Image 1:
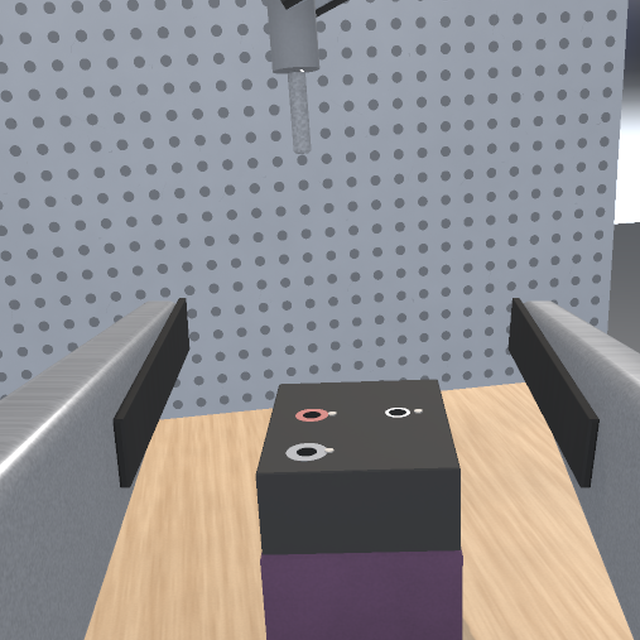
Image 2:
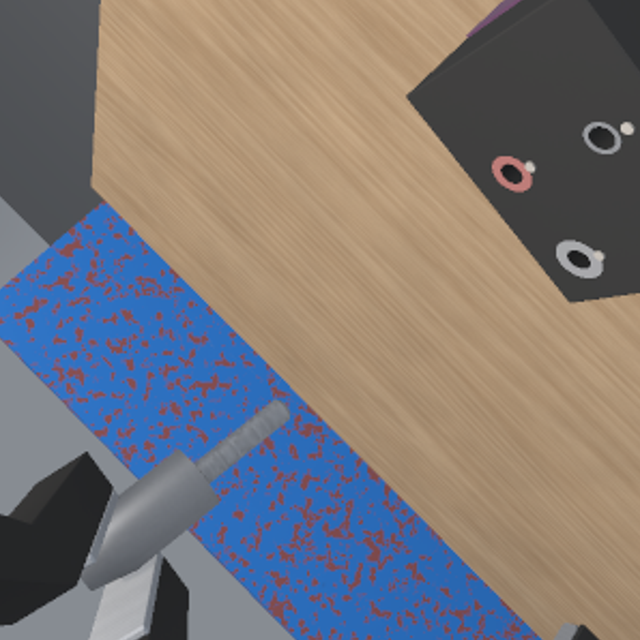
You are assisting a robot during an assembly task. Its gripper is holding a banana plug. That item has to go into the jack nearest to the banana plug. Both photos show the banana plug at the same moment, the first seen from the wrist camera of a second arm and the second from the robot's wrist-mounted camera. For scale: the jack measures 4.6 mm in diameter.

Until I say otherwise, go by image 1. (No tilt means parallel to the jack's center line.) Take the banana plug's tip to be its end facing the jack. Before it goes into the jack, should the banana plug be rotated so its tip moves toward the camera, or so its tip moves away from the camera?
It should be rotated so its tip moves away from the camera.
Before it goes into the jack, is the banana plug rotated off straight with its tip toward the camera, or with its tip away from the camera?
It's rotated with its tip toward the camera.
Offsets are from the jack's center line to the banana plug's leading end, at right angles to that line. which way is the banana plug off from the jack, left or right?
right
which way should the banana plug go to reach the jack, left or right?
left
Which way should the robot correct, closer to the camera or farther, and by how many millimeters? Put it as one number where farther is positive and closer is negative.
-1.0 mm
